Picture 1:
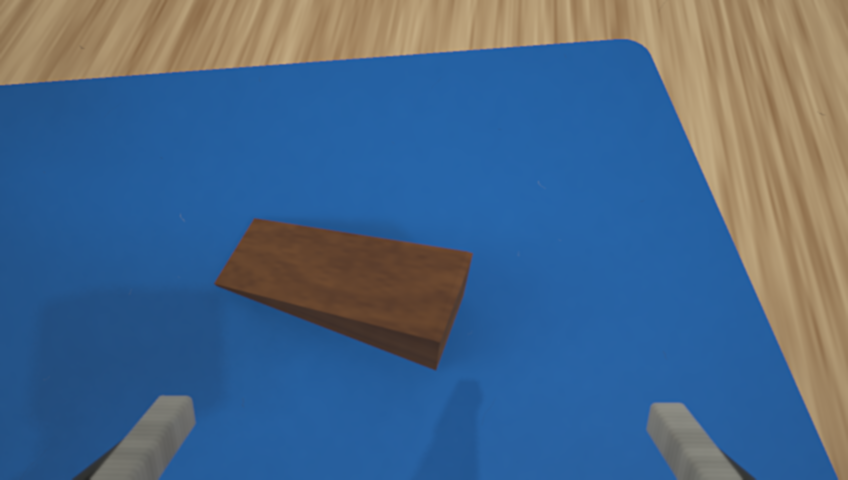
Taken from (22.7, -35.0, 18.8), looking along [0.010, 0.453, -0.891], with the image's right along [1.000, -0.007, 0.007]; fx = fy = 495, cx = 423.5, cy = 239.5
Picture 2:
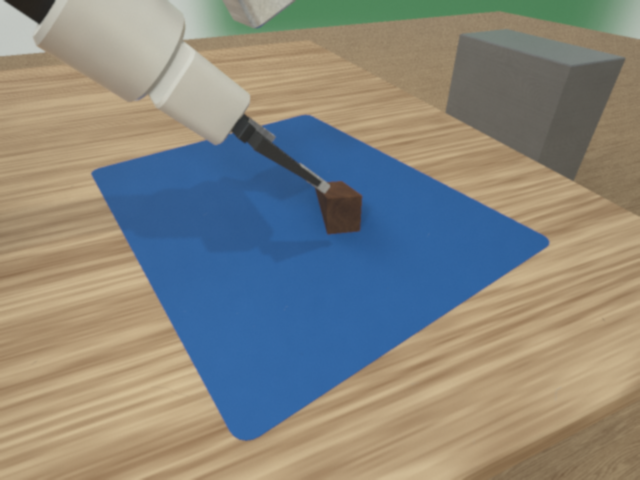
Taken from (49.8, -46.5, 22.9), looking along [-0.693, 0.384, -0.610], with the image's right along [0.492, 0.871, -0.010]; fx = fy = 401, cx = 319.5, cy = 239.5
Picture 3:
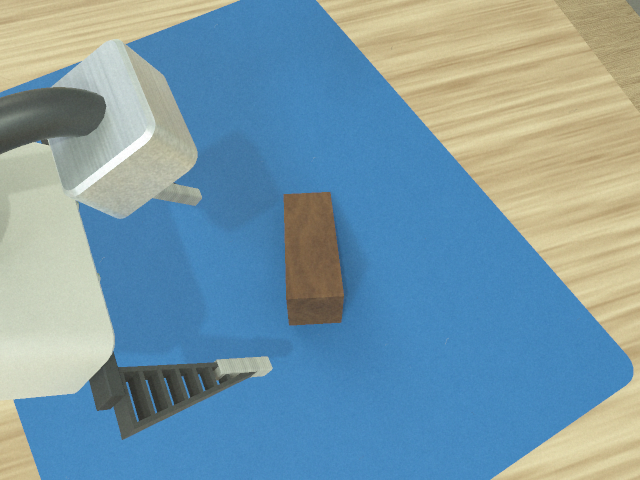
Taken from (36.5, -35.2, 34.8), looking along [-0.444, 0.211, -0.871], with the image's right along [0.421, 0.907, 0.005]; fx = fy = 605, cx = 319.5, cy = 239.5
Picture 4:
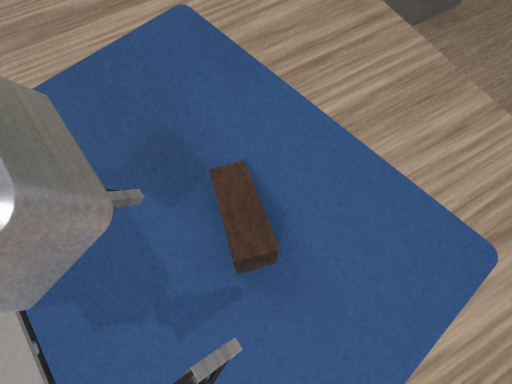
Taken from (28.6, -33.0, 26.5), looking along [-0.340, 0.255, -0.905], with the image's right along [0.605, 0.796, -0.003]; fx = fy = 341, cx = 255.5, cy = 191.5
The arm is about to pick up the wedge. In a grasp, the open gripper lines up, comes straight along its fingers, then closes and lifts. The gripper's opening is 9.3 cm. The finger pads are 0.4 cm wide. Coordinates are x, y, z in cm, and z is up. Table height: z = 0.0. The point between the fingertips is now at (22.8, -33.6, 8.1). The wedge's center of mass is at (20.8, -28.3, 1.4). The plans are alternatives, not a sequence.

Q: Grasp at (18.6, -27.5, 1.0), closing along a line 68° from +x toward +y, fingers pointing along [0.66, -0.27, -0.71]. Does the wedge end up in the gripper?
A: Yes.

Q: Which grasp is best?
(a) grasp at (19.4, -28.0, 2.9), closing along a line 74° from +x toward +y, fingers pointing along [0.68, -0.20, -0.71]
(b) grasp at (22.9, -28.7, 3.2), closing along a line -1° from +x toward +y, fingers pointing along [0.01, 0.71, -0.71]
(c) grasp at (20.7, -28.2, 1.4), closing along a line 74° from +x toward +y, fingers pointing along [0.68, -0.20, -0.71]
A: (c)

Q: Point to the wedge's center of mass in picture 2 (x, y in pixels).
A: (337, 202)

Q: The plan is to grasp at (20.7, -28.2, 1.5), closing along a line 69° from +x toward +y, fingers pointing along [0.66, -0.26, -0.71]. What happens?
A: It's held firmly, and lifts cleanly.
